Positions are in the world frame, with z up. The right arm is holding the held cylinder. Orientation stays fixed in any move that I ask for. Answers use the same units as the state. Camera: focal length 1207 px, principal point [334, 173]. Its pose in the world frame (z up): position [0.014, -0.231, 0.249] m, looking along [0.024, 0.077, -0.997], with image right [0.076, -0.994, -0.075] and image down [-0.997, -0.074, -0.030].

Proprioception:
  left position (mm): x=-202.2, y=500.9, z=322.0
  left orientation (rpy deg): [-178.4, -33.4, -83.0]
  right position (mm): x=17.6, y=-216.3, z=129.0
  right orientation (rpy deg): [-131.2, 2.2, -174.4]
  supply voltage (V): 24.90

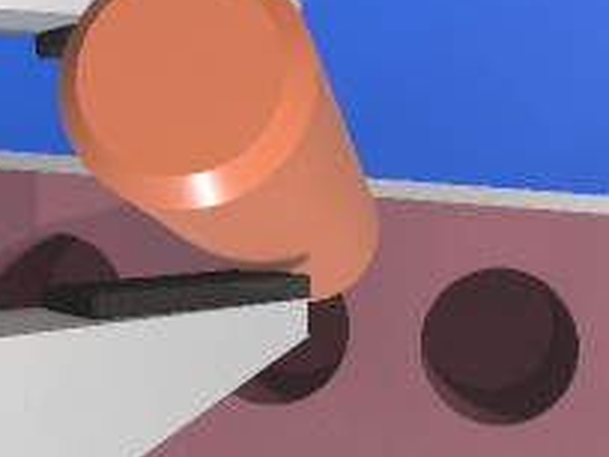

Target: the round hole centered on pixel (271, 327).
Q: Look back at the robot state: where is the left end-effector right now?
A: x=-202.2, y=500.9, z=322.0
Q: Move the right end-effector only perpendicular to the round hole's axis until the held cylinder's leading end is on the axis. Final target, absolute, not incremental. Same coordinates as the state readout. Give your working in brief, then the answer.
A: Now at x=17.6, y=-216.3, z=129.0
Move by x=-13.3, y=3.9, z=0.0
x: 17.6 - 13.3 = 4.3
y: -216.3 + 3.9 = -212.4
z: 129.0 + 0.0 = 129.0
Final answer: x=4.3, y=-212.4, z=129.0
